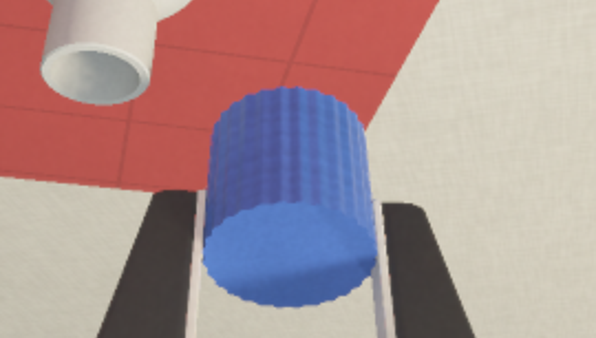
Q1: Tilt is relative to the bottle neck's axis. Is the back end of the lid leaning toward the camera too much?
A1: Yes
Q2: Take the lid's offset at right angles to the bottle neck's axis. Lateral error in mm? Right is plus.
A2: 28.5 mm
